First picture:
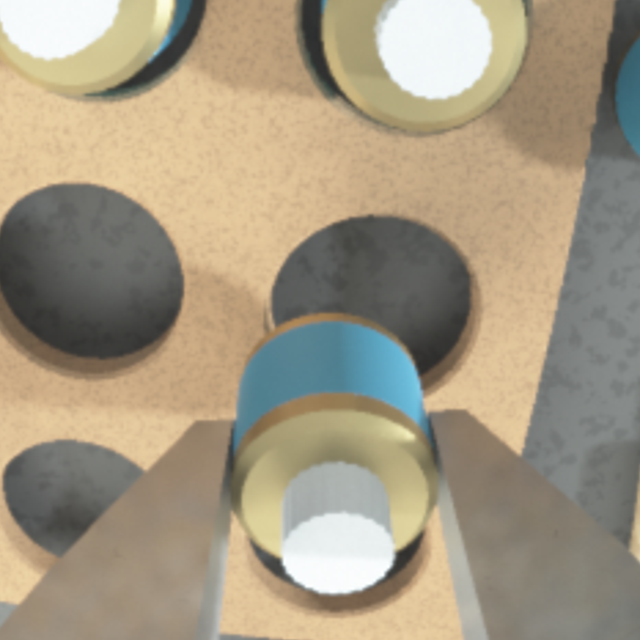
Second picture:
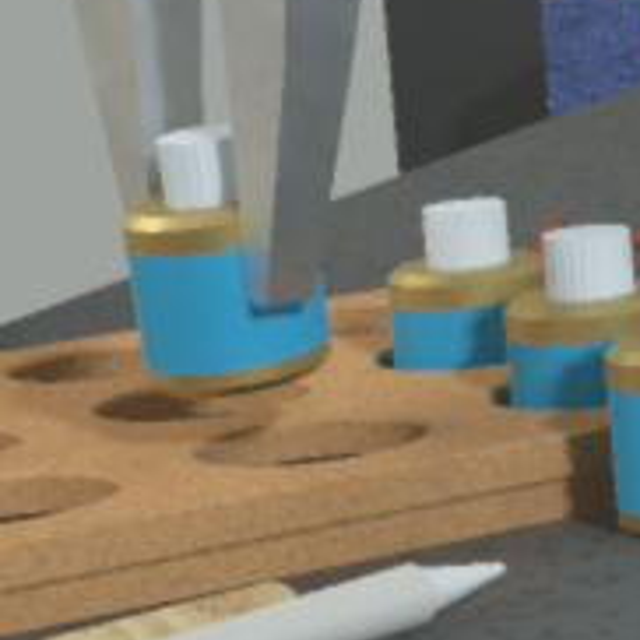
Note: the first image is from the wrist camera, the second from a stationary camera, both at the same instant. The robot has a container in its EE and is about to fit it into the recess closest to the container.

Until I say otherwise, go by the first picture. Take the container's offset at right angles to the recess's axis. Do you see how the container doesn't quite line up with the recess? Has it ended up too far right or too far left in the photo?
It's ended up too far left.
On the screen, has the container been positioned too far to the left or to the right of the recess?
It has been positioned too far to the left.
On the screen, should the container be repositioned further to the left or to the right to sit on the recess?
It should be repositioned further to the right.
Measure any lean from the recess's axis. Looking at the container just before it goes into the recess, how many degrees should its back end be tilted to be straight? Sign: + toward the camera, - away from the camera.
+5°
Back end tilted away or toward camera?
away
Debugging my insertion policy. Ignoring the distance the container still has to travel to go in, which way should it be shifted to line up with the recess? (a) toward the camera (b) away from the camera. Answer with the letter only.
a
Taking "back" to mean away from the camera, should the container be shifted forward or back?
forward
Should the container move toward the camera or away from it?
toward
